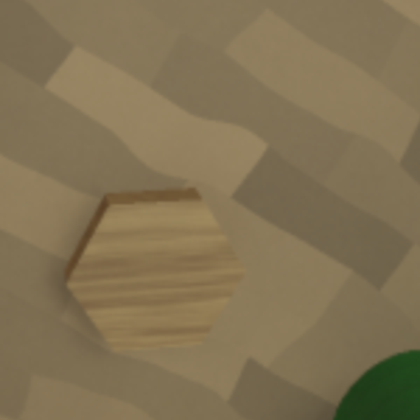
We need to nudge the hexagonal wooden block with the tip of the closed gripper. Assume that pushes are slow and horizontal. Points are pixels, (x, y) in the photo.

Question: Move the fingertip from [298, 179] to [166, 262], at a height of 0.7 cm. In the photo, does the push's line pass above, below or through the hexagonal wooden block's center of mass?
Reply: Through it

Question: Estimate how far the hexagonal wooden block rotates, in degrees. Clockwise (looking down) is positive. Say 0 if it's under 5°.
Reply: 0
